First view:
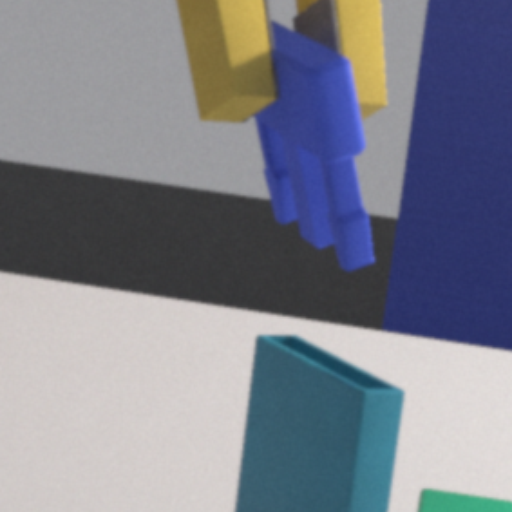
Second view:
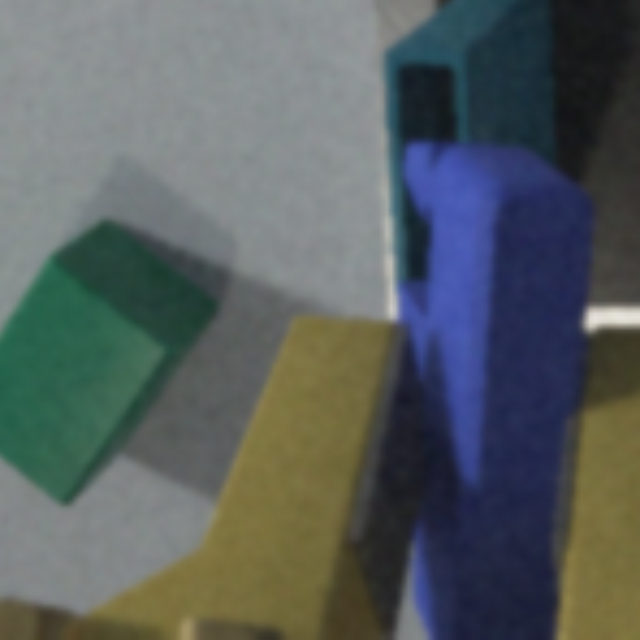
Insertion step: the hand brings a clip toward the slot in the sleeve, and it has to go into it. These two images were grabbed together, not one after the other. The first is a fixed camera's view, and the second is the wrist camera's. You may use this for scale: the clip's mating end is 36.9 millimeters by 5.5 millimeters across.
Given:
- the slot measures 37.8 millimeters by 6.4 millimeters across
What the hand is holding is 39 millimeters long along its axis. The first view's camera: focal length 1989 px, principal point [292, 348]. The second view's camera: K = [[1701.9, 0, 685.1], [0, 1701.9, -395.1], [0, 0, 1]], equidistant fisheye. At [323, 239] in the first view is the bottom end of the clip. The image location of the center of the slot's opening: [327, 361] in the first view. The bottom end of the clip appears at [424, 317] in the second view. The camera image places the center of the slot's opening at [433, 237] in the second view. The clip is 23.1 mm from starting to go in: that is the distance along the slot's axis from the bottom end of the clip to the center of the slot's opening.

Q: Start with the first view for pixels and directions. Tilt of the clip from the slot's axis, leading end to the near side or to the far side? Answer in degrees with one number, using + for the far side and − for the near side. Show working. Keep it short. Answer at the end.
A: If it were straight, the clip would be seen about 80° from end-on
It's seen about 67° from end-on
Its tail end leans 80 - 67 = 13° to the near side, so its leading end points to the far side
Final answer: 13
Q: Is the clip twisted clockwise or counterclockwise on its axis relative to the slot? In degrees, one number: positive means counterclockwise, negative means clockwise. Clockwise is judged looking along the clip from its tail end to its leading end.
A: -6
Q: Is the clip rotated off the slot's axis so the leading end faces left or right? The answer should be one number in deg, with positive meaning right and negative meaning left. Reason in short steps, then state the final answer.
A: Leading end at [323, 239]
30 mm back along its center line: [292, 87]
If it were straight, that would be at [343, 77]
The difference has a component of 49.1 px left
At about 5.56 px/mm, that's 49.1 / 5.56 = 8.8 mm
Its tail end leans asin(8.8 / 30) = 17° that way, so its leading end points right
Final answer: 17
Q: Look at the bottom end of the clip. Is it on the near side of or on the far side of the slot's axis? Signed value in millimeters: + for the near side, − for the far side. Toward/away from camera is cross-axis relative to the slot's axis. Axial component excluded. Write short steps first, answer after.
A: The first view: leading end at [323, 239], slot at [327, 361]
The second view: leading end at [424, 317], slot at [433, 237]
Let g be the gap along the axis, d the offset away from the first view's camera, and s the offset to the right in the first view
s ≈ -3.8 mm
In the first view it looks 22.2 mm out along the axis: 0.97 g + 0.23 d = 22.2
In the second view it looks 6.7 mm out along the axis: 0.34 g + 0.94 d + 0.07 s = 6.7
Solving: g = 23.1 mm, d = -0.9 mm
Final answer: 0.9
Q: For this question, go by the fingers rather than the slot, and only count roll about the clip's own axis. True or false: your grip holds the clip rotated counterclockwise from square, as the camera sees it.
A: False
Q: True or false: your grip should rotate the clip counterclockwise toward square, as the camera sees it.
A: True
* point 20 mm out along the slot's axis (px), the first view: [341, 257]
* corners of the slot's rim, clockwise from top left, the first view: [264, 335], [292, 335], [395, 388], [366, 389]
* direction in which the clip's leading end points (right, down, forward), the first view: [0.19, 0.88, 0.44]
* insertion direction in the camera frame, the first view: [-0.12, 0.97, 0.23]
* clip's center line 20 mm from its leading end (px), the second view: [468, 382]
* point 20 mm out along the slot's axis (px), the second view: [391, 294]
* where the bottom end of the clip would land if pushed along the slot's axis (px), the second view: [469, 248]
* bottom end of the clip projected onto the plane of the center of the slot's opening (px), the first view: [307, 360]
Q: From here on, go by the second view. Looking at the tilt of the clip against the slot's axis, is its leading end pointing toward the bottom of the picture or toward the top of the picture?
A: down
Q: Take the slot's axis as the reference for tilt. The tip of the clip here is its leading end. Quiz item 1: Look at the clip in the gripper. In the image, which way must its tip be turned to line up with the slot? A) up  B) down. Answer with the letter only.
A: A
